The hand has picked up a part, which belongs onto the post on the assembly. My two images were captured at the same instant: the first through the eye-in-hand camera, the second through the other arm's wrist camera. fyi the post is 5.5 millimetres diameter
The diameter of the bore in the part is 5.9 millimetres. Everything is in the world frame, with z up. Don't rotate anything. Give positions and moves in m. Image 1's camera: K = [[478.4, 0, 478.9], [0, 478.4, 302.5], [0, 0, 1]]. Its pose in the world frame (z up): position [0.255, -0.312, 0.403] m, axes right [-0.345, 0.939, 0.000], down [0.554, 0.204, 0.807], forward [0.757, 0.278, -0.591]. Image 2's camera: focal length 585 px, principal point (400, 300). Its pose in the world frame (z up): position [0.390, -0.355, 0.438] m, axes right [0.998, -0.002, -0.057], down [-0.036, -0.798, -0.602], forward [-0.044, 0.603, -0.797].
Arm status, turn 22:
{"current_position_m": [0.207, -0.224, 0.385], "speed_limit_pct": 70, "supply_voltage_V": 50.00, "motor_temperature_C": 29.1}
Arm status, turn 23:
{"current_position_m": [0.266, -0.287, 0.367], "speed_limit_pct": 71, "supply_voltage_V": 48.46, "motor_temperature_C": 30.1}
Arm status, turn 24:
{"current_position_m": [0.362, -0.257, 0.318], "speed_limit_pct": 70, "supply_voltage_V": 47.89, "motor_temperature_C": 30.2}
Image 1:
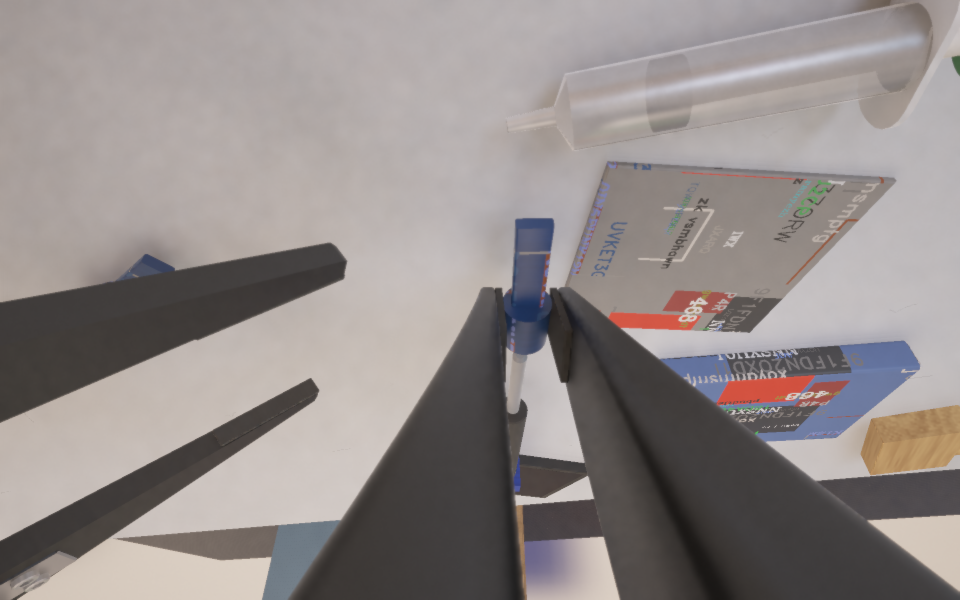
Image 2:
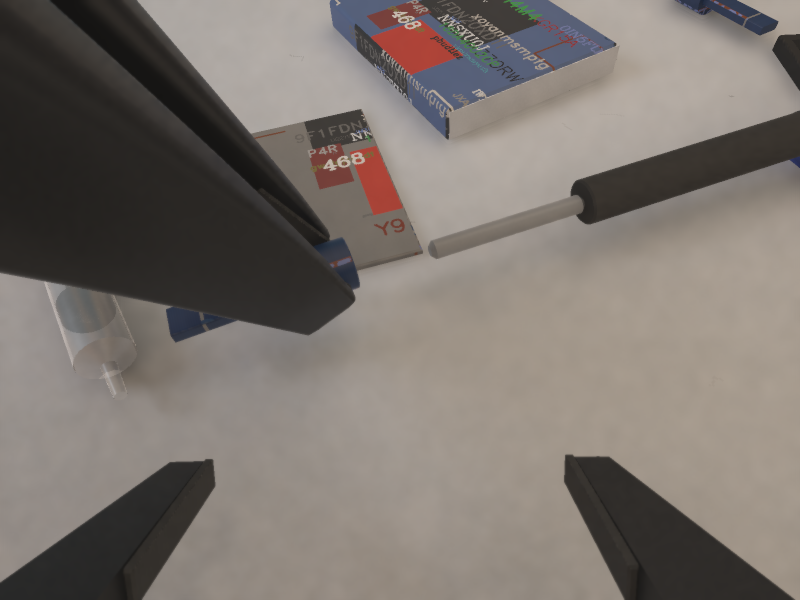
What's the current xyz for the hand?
[0.362, -0.257, 0.318]
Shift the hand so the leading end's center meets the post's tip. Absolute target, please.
[0.383, -0.249, 0.312]
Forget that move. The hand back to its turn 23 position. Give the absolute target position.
[0.266, -0.287, 0.367]
